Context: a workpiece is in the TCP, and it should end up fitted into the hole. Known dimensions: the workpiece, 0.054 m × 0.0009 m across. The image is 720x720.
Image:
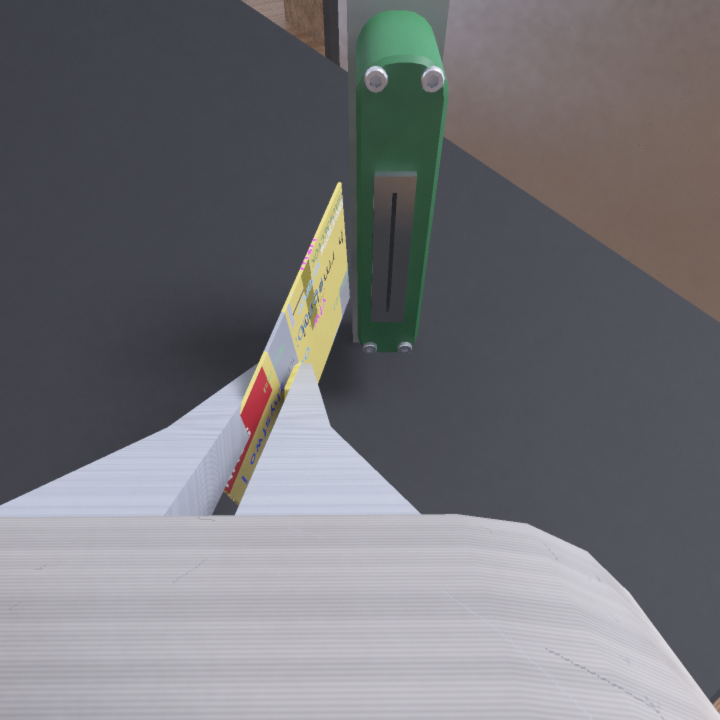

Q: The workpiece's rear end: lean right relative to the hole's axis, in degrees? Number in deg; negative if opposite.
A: -17.1

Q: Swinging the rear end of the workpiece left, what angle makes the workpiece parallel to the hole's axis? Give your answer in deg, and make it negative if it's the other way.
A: -17.1

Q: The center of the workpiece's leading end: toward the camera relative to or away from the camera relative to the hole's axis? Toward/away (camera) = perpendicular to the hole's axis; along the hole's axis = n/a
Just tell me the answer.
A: Toward

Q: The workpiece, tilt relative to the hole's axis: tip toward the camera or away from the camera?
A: Toward

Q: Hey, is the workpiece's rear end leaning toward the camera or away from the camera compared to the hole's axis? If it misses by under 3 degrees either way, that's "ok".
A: Away

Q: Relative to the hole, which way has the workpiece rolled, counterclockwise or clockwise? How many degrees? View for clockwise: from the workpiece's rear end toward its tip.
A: Clockwise, 0.1 degrees

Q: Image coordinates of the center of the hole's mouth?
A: (390, 259)

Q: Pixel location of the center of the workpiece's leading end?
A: (345, 247)

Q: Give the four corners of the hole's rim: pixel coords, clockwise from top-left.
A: (392, 195), (396, 195), (389, 310), (386, 310)

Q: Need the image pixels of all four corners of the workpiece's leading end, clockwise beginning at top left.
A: (338, 185), (341, 186), (349, 294), (347, 293)

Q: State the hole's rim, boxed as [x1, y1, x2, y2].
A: [386, 195, 396, 310]

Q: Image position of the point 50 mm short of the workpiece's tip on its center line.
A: (292, 381)

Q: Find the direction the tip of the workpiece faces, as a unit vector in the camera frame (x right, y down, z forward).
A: [0.28, -0.85, 0.45]

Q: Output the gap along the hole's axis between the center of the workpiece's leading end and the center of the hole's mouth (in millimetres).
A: 14.4 mm

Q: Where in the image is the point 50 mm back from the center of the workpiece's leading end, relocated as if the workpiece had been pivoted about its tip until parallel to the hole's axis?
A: (342, 368)

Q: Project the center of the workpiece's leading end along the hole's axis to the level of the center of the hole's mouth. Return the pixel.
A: (345, 221)
